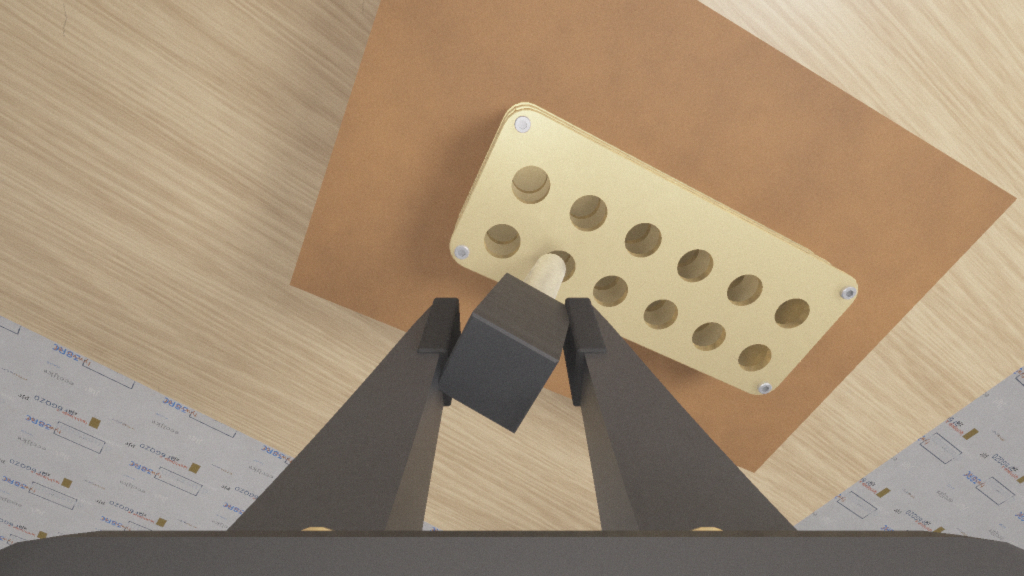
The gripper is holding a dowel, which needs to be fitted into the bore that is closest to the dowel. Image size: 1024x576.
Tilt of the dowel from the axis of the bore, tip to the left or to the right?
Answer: Right
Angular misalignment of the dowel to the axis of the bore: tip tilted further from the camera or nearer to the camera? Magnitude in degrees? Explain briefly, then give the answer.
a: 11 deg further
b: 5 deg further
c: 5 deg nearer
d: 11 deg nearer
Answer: Tip at (550, 268)
50 mm back along its center line: (525, 316)
If it were straight, that would be at (564, 346)
The difference has a component of 33.9 px nearer to the camera
At about 3.45 px/mm, that's 33.9 / 3.45 = 9.8 mm
Its back end leans asin(9.8 / 50) = 11° that way, so its tip points further from the camera
So: a
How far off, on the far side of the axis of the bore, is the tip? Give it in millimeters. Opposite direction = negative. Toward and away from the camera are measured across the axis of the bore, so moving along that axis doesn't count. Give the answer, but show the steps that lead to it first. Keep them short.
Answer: Tip at (550, 268), bore at (557, 267)
Gap along the axis ≈ 6.6 mm
Pushed straight in, it lands at (549, 261)
Its miss has a component of 7.3 px nearer to the camera
Scale that way ≈ 2.56 px/mm
Offset = 7.3 / 2.56 = 2.9 mm
So: -2.9
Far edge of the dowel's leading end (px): (552, 283)
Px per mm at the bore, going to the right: 2.8
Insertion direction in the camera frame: [0.00, -0.43, 0.90]
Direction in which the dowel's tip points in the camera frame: [0.20, -0.27, 0.94]
